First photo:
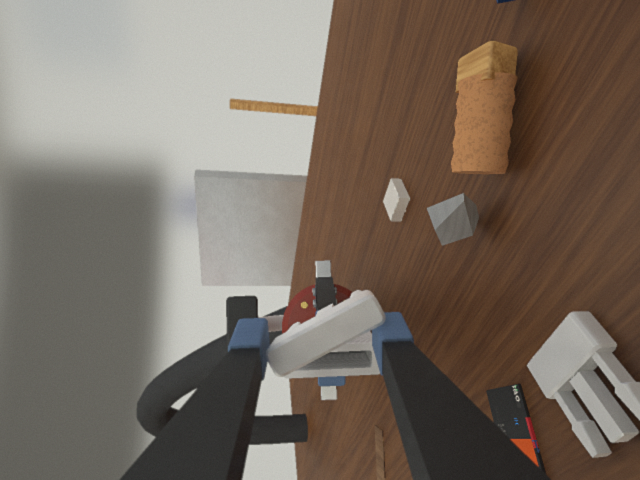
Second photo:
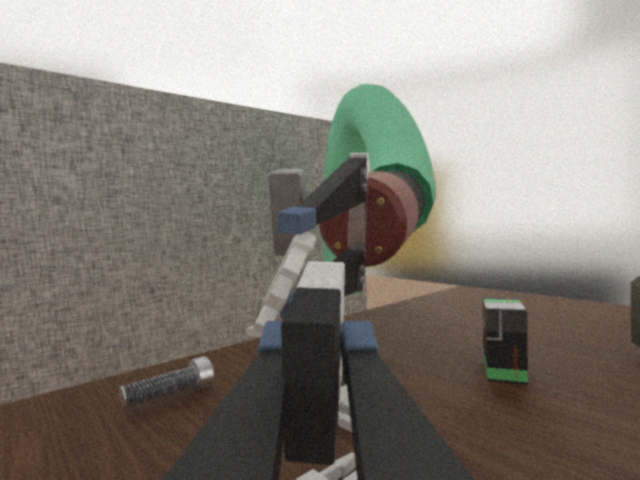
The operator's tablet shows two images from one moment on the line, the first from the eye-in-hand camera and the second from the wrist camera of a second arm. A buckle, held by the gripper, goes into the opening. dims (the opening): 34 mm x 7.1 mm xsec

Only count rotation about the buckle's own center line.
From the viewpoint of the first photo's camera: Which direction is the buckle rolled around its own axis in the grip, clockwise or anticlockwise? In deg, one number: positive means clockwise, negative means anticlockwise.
-26
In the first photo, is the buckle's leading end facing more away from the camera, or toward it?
Away
